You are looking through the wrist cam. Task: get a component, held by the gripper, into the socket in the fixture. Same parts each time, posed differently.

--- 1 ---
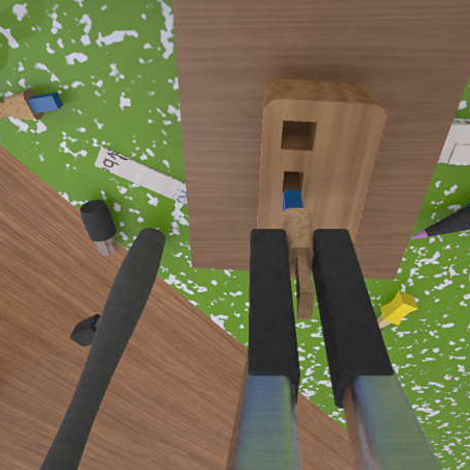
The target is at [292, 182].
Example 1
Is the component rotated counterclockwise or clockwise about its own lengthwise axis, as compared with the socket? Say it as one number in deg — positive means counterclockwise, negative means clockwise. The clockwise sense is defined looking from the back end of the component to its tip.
2.4

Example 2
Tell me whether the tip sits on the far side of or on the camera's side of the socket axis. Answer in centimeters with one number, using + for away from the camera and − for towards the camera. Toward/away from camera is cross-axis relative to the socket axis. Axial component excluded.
0.4

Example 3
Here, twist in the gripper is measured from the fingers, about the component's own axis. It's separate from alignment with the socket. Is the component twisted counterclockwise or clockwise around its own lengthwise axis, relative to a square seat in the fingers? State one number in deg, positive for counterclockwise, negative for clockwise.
0.0
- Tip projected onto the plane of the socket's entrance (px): [290, 192]
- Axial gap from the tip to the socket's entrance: 0.3 cm

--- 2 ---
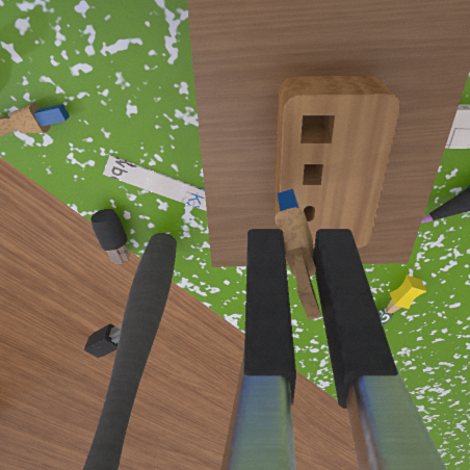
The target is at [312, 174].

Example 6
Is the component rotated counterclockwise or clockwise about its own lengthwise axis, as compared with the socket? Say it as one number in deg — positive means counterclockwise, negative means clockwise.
17.8

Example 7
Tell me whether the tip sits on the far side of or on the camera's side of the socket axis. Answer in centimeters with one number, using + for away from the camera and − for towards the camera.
0.2

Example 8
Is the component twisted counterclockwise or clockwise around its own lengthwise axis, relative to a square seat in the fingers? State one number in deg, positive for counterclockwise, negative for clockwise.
17.8
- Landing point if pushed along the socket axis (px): [285, 184]
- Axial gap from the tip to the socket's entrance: 0.8 cm

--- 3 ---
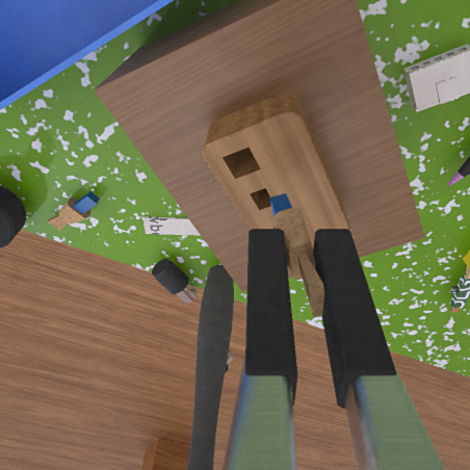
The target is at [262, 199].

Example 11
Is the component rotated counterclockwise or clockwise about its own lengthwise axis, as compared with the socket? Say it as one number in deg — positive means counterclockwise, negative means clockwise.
-14.9

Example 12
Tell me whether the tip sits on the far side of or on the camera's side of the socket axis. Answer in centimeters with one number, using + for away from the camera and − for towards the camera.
-0.8

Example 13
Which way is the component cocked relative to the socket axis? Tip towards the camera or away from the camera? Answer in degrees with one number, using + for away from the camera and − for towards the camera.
4.2

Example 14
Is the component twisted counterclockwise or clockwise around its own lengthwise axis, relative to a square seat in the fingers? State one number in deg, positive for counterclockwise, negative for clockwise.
10.0
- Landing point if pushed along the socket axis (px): [277, 182]
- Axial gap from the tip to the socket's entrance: 1.2 cm

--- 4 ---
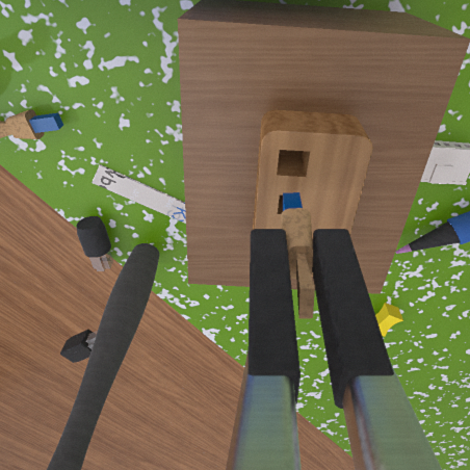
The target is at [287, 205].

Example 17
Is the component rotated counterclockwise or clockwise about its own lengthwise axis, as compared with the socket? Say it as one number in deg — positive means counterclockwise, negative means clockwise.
5.8

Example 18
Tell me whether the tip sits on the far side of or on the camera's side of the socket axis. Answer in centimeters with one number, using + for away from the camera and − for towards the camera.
-0.7

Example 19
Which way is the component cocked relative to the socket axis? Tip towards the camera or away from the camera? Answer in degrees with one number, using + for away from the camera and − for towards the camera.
1.3

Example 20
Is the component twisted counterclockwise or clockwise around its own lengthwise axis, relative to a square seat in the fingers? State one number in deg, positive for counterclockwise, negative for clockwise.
2.1
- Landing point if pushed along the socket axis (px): [289, 188]
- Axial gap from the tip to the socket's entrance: 0.7 cm

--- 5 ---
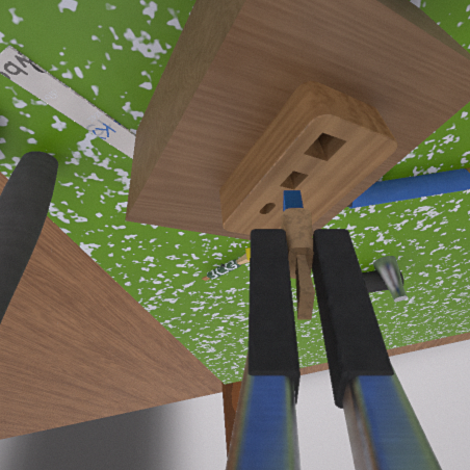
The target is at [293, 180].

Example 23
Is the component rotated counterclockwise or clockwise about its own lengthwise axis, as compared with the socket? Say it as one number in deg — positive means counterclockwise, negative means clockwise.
29.4

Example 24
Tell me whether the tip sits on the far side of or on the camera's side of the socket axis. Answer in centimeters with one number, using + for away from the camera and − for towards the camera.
-0.1

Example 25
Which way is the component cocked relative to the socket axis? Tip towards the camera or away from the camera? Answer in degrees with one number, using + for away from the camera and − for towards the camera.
16.9

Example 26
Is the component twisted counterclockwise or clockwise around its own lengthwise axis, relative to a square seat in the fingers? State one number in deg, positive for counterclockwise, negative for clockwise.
0.0
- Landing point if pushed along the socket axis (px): [286, 180]
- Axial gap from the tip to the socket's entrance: 0.8 cm

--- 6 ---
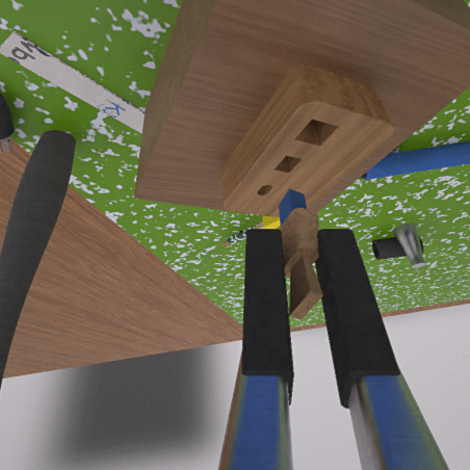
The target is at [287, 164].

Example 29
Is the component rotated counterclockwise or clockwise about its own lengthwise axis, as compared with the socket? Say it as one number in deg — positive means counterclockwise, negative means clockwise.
-0.2

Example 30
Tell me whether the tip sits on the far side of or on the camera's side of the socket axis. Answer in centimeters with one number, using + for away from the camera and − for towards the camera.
0.2

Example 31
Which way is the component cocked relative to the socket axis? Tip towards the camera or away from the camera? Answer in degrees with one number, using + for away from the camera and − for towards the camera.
21.8

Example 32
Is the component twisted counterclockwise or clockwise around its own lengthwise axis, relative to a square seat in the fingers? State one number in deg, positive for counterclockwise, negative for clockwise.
-25.4
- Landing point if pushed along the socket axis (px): [285, 168]
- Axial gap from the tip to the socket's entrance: 1.3 cm

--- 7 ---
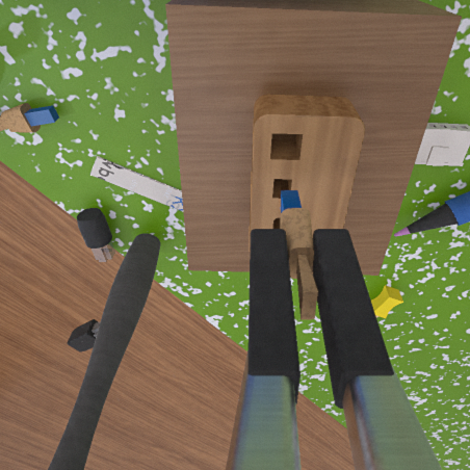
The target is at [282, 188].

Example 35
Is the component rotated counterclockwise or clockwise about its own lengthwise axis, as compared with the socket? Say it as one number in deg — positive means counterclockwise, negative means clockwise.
2.9

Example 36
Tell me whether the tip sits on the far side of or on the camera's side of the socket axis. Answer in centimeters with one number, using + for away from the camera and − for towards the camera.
-0.4

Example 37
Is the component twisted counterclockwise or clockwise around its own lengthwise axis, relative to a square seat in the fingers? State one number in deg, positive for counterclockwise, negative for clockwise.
0.7
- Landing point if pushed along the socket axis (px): [286, 180]
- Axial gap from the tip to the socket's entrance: 1.1 cm

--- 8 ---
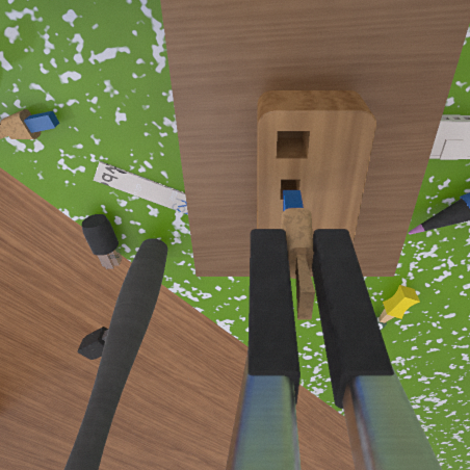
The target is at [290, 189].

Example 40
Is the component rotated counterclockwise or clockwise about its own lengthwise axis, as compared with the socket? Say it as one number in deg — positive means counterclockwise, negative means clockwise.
0.0

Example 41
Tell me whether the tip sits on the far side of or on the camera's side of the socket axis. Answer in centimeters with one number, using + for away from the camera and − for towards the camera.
0.0

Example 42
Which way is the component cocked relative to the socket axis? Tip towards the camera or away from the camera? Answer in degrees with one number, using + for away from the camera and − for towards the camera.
0.0

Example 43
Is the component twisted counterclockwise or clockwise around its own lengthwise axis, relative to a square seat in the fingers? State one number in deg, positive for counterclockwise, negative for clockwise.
0.0
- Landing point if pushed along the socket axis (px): [290, 189]
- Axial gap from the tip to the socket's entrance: 0.5 cm
